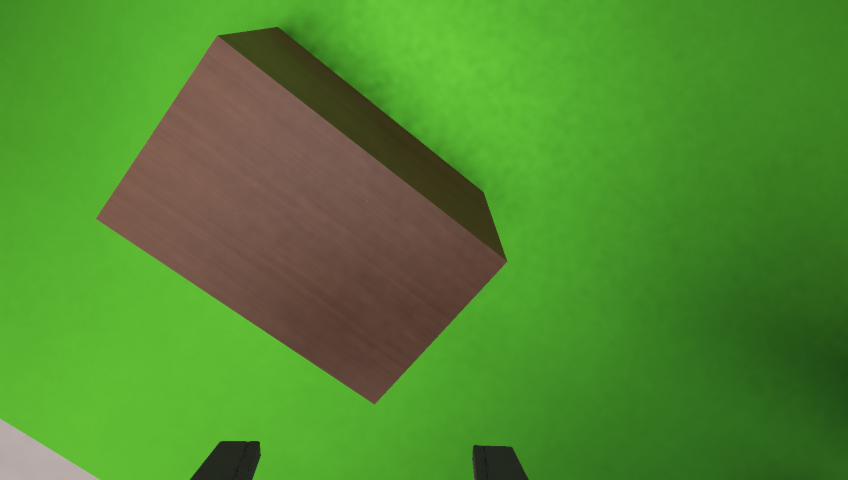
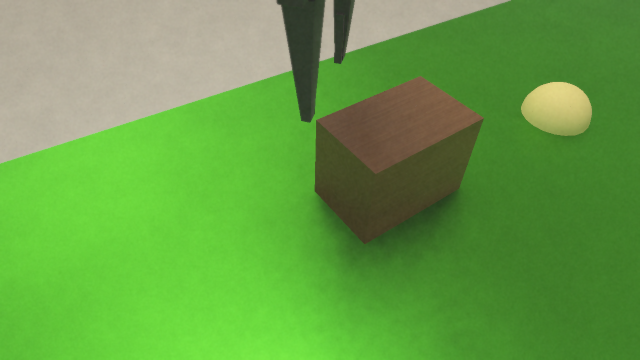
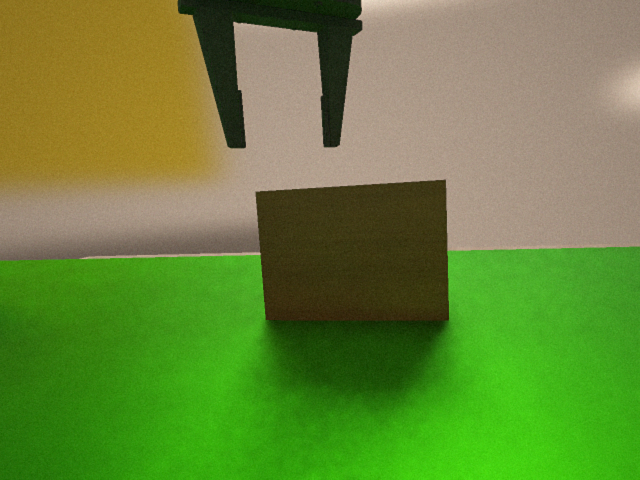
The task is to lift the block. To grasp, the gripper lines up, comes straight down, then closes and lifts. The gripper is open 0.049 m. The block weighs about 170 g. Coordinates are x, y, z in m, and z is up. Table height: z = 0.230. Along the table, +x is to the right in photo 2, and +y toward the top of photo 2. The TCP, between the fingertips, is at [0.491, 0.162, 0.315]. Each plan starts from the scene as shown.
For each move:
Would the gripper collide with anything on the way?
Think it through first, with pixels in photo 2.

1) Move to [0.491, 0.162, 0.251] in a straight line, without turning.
Path of the gripper's tip: [325, 86] to [321, 170]
Height above the table: 0.085 m to 0.021 m
Nothing is in the way.
Answer: No.

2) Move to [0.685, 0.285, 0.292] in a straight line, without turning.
Path of the gripper's tip: [325, 86] to [573, 26]
Height above the table: 0.085 m to 0.062 m
Nothing is in the way.
Answer: No.

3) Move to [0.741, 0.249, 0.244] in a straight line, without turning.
Path of the gripper's tip: [325, 86] to [634, 105]
Height above the table: 0.085 m to 0.014 m
After 0.093 m, a finger hits the block at [456, 118].
Answer: Yes.

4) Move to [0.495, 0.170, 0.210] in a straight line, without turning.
Path of the gripper's tip: [325, 86] to [326, 203]
Height above the table: 0.085 m to -0.020 m
After 0.086 m, a finger hits the table at [311, 213].
Answer: Yes.

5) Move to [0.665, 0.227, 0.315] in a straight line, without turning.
Path of the gripper's tip: [325, 86] to [592, 35]
Height above the table: 0.085 m to 0.085 m
Nothing is in the way.
Answer: No.
